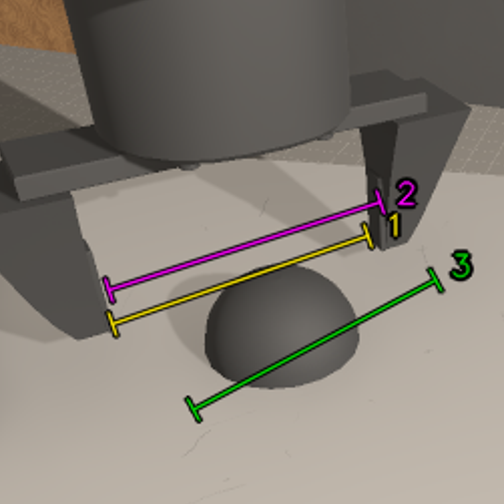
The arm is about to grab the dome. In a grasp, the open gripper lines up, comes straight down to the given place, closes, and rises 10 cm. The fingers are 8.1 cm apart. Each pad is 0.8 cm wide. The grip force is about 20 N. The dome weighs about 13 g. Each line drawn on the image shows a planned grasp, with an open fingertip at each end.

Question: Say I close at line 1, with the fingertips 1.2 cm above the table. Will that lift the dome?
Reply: No.
